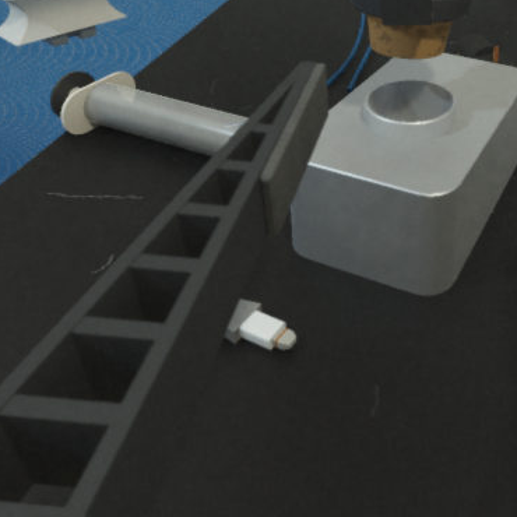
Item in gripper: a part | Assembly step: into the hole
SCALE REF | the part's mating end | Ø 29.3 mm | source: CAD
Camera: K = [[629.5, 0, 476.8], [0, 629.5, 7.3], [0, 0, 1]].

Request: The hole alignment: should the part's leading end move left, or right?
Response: right

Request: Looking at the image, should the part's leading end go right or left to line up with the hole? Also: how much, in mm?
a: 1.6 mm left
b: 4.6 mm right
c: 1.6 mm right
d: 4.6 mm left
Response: c

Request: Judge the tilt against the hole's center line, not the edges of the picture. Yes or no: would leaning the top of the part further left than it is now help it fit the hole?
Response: yes

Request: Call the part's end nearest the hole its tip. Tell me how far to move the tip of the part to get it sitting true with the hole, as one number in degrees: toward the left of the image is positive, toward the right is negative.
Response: -3°

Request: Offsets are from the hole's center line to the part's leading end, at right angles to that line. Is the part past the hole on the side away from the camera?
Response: Yes

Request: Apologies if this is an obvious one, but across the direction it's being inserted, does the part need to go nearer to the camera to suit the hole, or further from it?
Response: nearer

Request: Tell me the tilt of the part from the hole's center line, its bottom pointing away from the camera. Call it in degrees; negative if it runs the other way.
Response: -6
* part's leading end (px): (407, 47)
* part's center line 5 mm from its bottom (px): (408, 33)
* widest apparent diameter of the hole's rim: 85 px
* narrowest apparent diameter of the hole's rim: 41 px
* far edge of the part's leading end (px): (407, 36)
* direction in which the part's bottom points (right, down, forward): [-0.10, 0.97, 0.23]
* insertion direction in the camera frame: [-0.06, 0.94, 0.34]
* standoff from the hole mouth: 16.9 mm
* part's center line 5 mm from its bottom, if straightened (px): (407, 34)
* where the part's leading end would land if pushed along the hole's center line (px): (406, 90)
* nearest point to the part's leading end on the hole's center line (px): (412, 55)
